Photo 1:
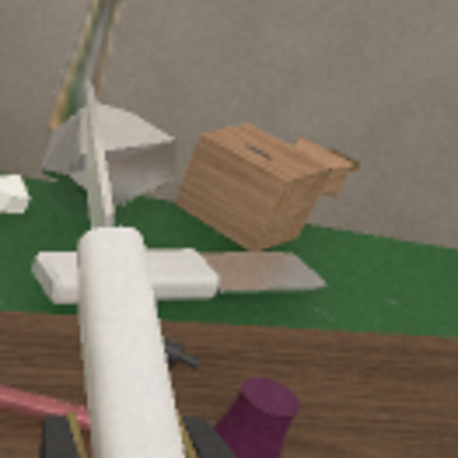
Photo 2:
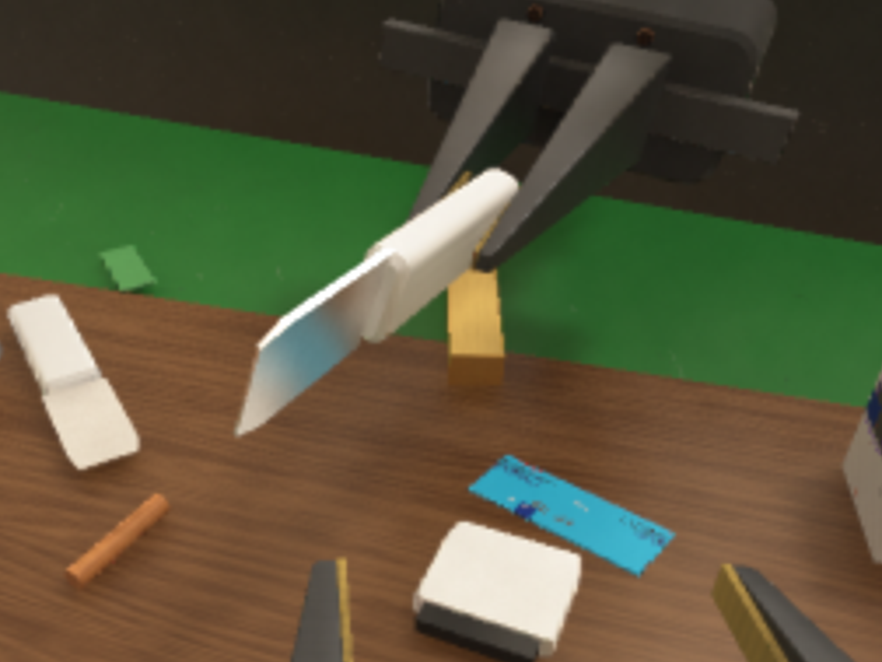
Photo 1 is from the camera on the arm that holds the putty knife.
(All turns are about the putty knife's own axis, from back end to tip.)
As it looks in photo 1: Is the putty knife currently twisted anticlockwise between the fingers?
yes
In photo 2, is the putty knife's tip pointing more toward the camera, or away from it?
toward
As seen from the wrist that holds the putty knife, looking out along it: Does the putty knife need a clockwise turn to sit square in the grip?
yes
